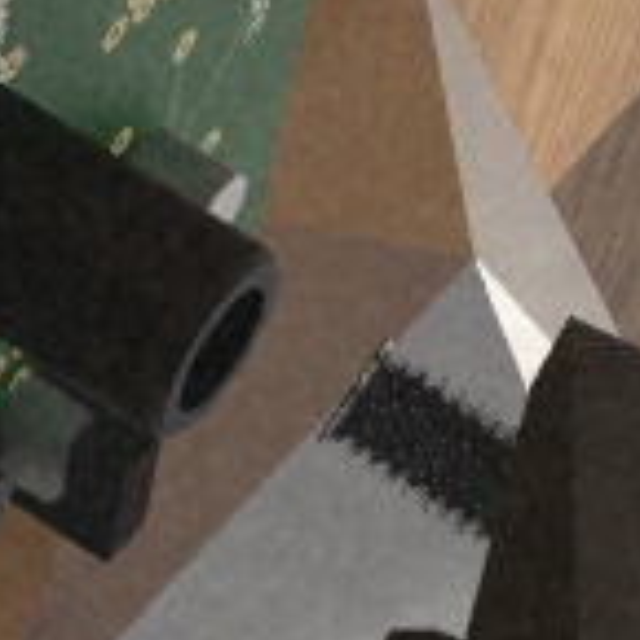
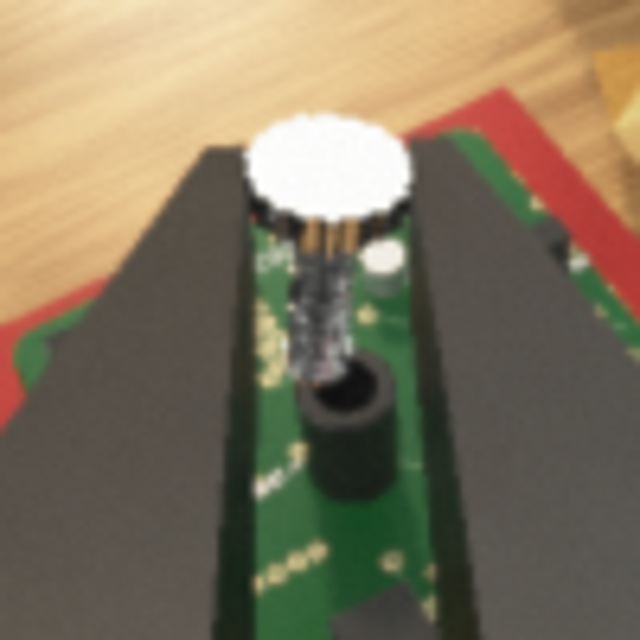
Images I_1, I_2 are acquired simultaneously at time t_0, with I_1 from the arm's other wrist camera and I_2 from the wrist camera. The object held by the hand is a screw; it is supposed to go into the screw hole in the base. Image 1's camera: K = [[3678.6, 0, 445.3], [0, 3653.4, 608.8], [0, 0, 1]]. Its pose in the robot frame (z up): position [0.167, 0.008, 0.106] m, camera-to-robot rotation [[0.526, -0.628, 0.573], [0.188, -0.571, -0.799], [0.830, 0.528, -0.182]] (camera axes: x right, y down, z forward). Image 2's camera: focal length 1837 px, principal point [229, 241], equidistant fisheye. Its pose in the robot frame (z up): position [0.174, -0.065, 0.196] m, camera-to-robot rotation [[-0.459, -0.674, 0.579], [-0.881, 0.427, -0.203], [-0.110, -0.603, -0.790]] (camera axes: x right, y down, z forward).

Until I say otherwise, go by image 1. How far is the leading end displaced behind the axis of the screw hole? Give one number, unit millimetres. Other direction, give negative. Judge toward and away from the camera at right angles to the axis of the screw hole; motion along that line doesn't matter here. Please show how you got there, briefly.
Image 1: leading end at [350, 388], screw hole at [222, 349]
Image 2: leading end at [315, 365], screw hole at [345, 385]
Let g be the gap along the axis, d the offset away from image 1's camera, and s the offset downward in image 1
s ≈ -1.3 mm
In image 1 it looks 4.8 mm out along the axis: 0.96 g + 0.27 d = 4.8
In image 2 it looks 1.9 mm out along the axis: 0.54 g + 0.74 d - 0.4 s = 1.9
Solving: g = 5.6 mm, d = -2.2 mm
=> -2.2
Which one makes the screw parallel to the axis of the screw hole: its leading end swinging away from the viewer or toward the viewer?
Away
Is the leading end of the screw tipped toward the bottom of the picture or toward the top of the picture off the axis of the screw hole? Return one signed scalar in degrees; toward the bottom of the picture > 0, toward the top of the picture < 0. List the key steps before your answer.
Leading end at [350, 388]
10 mm back along its center line: [574, 537]
If it were straight, that would be at [576, 529]
The difference has a component of 8.2 px toward the bottom of the picture
At about 27.06 px/mm, that's 8.2 / 27.06 = 0.3 mm
Its back end leans asin(0.3 / 10) = 2° that way, so its leading end points toward the top of the picture
=> -2
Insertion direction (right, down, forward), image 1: [-0.83, -0.53, 0.18]
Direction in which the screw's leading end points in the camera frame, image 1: [-0.83, -0.55, -0.06]
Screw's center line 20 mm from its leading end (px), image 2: [329, 170]
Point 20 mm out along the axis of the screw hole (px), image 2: [329, 241]
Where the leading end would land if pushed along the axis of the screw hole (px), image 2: [320, 401]
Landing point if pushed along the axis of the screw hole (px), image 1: [227, 311]
